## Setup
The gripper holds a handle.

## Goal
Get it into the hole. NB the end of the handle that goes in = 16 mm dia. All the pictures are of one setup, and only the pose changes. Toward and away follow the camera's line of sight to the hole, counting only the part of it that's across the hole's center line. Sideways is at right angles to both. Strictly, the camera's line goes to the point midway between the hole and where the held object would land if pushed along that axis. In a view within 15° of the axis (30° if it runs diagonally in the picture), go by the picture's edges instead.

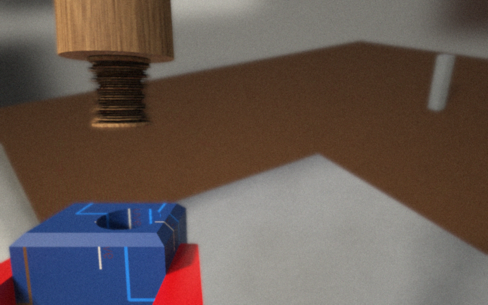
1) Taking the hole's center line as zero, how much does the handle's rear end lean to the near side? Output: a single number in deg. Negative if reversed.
0
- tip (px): [123, 126]

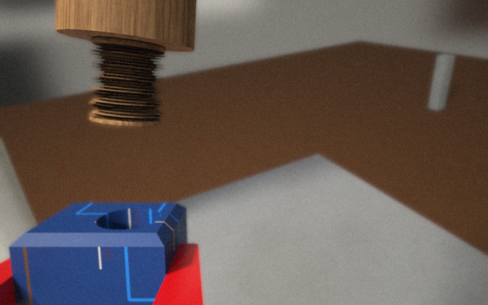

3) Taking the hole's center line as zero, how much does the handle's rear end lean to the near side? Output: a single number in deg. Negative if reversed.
+4
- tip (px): [127, 122]

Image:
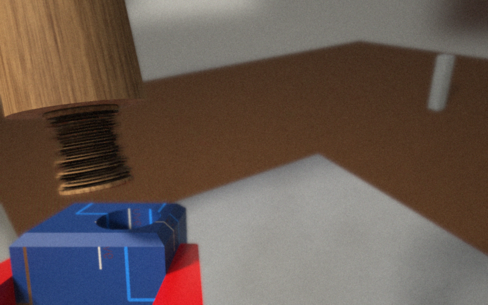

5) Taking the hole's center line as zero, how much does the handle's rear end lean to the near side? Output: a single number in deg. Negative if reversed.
-6
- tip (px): [98, 187]

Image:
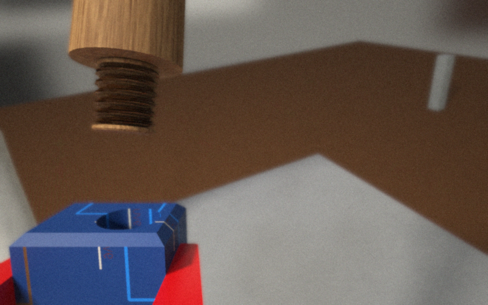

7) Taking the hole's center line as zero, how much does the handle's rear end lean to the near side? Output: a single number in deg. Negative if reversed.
-8
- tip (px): [124, 132]

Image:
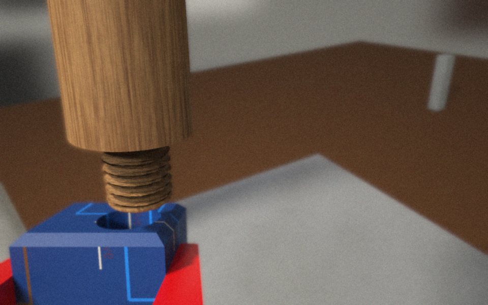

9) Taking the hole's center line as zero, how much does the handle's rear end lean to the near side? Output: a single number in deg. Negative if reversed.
+11
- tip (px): [141, 197]
